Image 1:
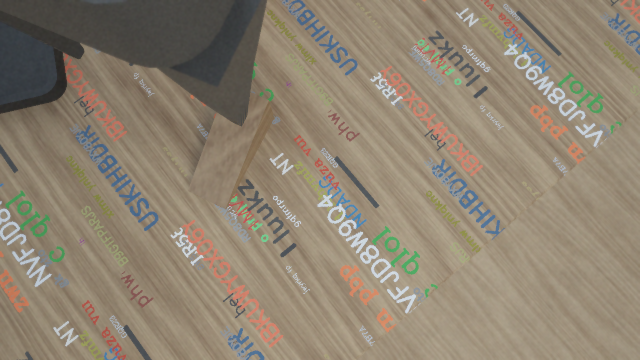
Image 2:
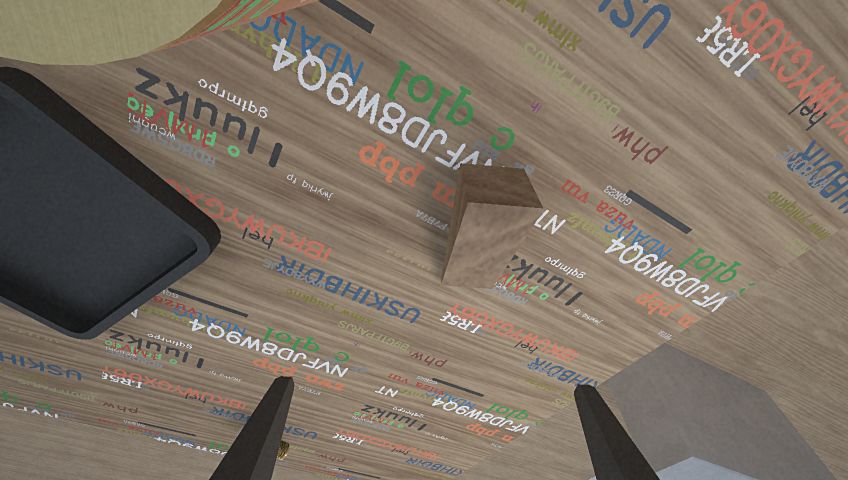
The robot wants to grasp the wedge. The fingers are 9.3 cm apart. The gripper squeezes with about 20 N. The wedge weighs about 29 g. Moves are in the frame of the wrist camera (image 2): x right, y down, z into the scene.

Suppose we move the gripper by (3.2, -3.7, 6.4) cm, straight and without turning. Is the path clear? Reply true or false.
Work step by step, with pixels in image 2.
Path of the gripper's tip: (436, 384) to (495, 259)
Height above the table: 9.3 cm to 2.0 cm
Nothing is in the way.
Answer: true

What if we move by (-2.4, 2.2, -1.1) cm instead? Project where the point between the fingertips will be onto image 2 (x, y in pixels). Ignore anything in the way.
(356, 473)

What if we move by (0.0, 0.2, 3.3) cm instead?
(432, 357)

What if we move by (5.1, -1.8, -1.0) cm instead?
(606, 338)

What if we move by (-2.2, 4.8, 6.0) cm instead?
(386, 434)

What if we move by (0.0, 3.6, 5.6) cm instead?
(432, 412)

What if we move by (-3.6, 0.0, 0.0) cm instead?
(326, 384)

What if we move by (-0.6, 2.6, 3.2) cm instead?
(420, 416)
